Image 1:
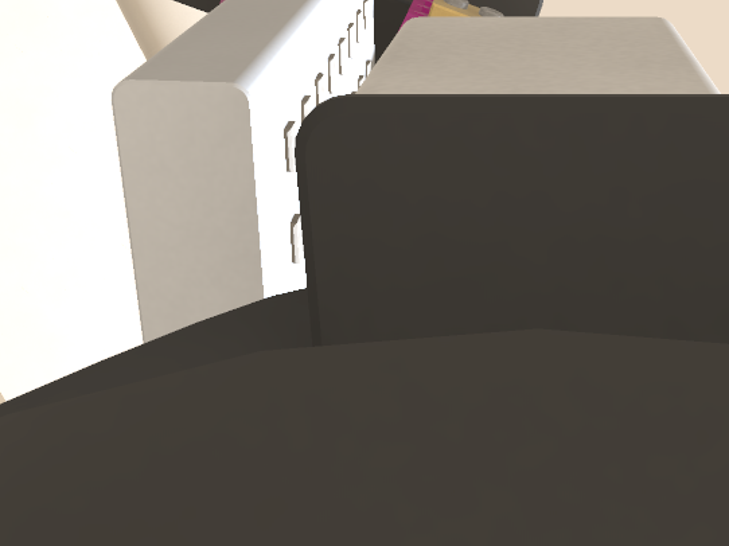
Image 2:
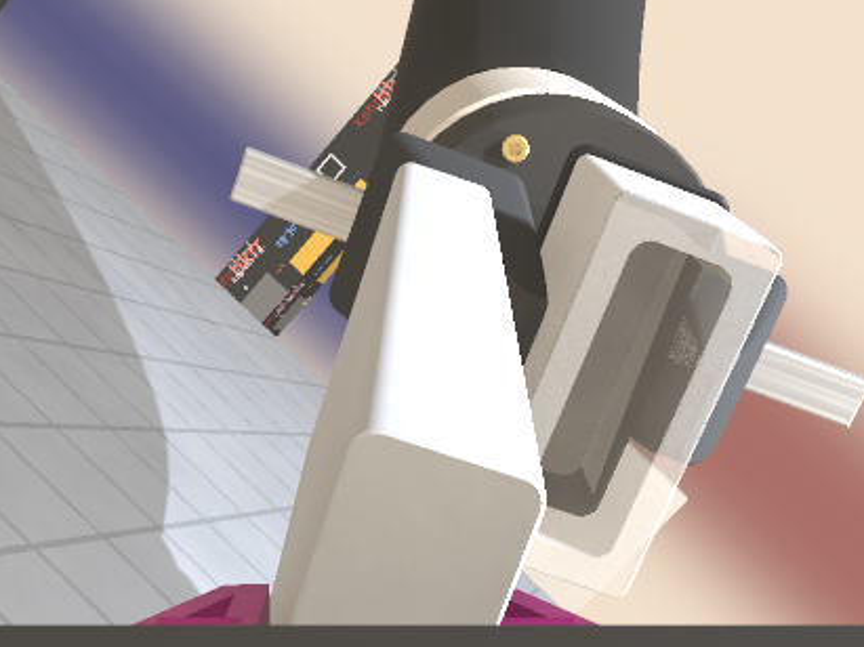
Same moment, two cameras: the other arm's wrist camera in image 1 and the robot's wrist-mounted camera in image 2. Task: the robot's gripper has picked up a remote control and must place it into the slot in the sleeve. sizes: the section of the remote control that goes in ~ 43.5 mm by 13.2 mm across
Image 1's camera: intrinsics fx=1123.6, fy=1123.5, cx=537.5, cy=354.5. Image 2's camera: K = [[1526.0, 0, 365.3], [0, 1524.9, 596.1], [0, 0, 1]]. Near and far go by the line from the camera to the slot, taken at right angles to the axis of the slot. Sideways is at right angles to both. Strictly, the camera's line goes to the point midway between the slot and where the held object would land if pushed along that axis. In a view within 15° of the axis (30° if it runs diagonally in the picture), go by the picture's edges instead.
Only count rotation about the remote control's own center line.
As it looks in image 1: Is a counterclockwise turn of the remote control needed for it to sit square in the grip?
no
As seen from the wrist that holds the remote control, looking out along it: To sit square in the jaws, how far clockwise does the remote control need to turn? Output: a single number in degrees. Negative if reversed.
-18
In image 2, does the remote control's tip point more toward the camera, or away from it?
away
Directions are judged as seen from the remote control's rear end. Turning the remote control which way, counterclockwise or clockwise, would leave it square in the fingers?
counterclockwise
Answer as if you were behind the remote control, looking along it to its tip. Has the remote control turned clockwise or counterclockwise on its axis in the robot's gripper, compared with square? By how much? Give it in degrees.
clockwise, 18°
